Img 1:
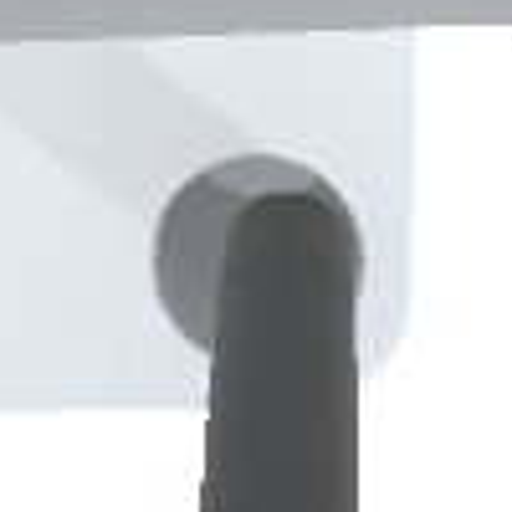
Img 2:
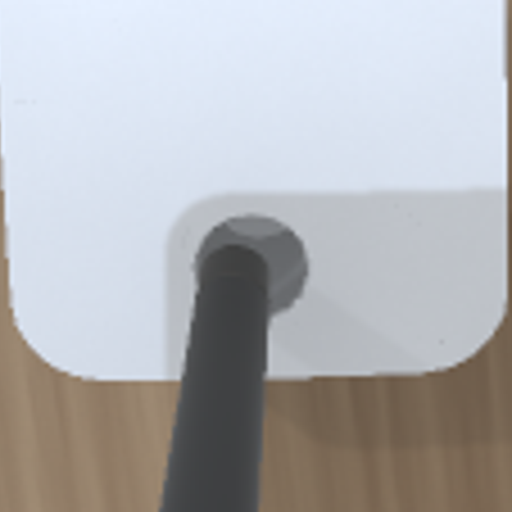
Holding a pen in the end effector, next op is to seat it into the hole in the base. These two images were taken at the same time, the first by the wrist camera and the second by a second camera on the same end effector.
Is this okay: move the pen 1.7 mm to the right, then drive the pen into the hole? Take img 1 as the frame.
Not yet. That move goes the wrong way. Shift the pen 1.7 mm to the left. Then slide it straight in.

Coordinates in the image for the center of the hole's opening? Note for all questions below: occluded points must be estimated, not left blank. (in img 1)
(257,262)

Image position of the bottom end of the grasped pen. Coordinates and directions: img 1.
(287,251)

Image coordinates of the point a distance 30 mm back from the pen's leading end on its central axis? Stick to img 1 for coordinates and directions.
(280,496)

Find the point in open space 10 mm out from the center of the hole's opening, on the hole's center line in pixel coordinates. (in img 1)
(252,334)

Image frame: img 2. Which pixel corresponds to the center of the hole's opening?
(251,268)

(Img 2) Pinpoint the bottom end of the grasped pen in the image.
(235,274)

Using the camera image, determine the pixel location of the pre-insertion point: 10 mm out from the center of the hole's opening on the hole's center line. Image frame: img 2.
(249,302)

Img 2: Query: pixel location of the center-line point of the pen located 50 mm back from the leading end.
(211,492)

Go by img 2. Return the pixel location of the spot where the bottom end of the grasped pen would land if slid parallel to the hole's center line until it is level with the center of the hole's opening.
(235,274)

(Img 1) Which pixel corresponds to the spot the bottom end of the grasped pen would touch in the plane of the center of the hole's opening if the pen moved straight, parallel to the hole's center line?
(287,250)

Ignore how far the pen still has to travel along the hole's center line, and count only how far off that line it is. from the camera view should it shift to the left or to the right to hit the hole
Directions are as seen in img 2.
to the right

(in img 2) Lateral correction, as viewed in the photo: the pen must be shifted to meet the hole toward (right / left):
Right
